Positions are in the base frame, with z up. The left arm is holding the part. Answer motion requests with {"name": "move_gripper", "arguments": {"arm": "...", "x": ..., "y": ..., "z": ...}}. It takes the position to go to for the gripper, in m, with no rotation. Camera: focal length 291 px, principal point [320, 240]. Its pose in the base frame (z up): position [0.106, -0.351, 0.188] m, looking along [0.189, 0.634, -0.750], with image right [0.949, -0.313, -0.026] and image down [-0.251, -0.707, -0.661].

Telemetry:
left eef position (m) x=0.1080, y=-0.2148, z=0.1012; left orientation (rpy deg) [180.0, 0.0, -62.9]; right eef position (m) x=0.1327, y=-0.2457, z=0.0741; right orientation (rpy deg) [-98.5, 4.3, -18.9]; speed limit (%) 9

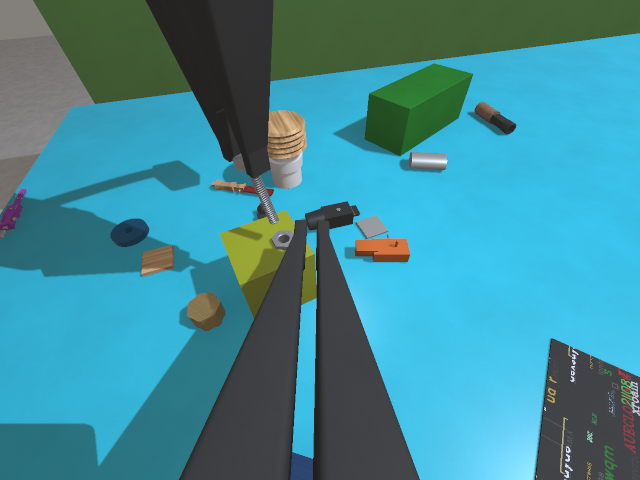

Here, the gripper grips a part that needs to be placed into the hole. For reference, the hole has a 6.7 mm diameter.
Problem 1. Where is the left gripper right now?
x=0.1080, y=-0.2148, z=0.1012
